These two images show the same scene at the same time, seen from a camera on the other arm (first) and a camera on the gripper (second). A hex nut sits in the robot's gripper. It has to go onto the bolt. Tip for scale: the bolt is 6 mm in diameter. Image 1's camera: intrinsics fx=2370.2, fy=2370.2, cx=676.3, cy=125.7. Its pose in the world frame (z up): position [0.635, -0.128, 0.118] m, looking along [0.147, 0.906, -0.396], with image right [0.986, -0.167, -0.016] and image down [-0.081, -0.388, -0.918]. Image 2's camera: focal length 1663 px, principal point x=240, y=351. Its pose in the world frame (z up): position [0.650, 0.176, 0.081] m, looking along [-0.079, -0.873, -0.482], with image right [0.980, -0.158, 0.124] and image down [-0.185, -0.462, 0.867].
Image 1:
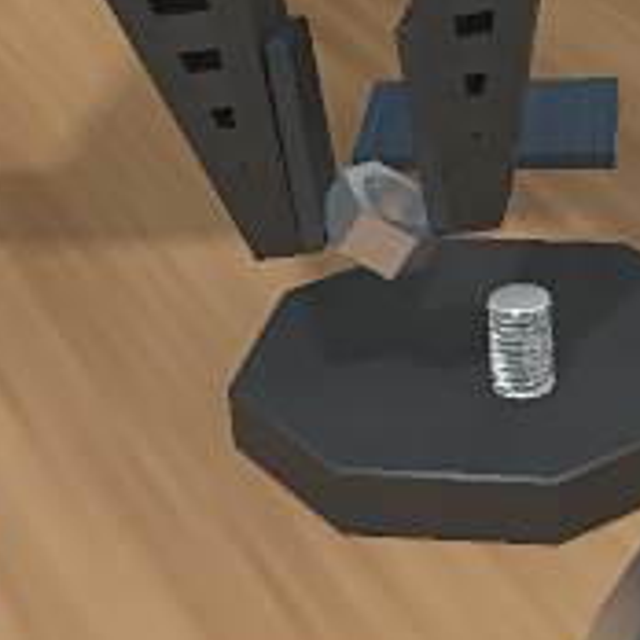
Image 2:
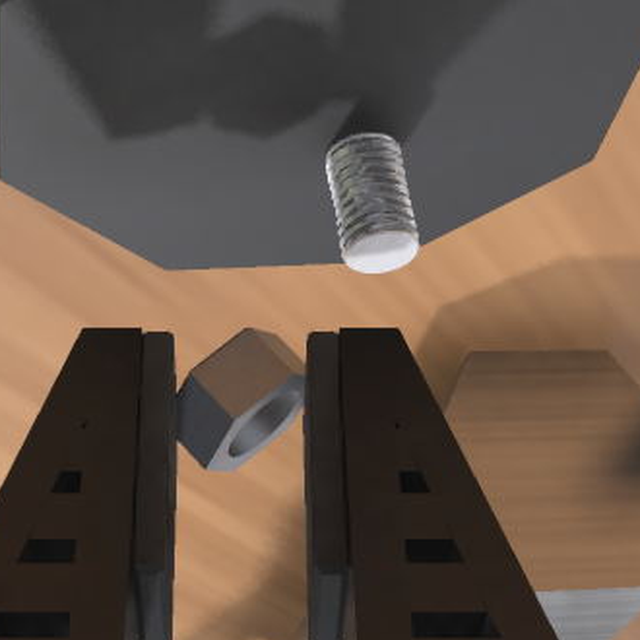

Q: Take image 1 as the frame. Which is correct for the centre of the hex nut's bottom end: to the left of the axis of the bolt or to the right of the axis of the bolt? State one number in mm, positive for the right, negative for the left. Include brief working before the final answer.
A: Leading end at x=368, y=241, bolt at x=519, y=297
Gap along the axis ≈ 7.4 mm
Pushed straight on, it lands at x=373, y=313
Its miss has a component of 146.1 px to the left
Scale that way ≈ 10.85 px/mm
Offset = 146.1 / 10.85 = 13.5 mm
So: -13.5
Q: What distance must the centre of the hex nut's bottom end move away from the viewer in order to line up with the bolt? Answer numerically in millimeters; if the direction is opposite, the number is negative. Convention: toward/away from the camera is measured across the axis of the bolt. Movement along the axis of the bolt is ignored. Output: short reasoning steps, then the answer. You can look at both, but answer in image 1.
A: Image 1: leading end at x=368, y=241, bolt at x=519, y=297
Image 2: leading end at x=217, y=375, bolt at x=381, y=253
Let g be the gap along the axis, d the offset away from image 1's camera, and s the offset to the right in image 1
s ≈ -13.5 mm
In image 1 it looks 5.8 mm out along the axis: 0.89 g + 0.46 d + 0.02 s = 5.8
In image 2 it looks 6.4 mm out along the axis: 0.85 g - 0.52 d + 0.04 s = 6.4
Solving: g = 7.4 mm, d = -1.2 mm
So: +1.2
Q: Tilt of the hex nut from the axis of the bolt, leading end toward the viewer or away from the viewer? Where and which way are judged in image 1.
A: Away
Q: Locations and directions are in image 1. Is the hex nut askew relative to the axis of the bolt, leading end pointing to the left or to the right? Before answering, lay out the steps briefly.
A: Leading end at x=368, y=241
10 mm back along its center line: x=423, y=159
If it were straight, that would be at x=360, y=140
The difference has a component of 61.8 px to the right
At about 11.28 px/mm, that's 61.8 / 11.28 = 5.5 mm
Its rear end leans asin(5.5 / 10) = 33° that way, so its leading end points to the left
So: Left
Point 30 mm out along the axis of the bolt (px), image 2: x=456, y=634
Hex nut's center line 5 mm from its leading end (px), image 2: x=262, y=423
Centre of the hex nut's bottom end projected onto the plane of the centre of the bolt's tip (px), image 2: x=206, y=290
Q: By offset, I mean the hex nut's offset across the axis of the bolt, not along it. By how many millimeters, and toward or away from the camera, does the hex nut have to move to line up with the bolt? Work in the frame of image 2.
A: 1.0 mm toward the camera.
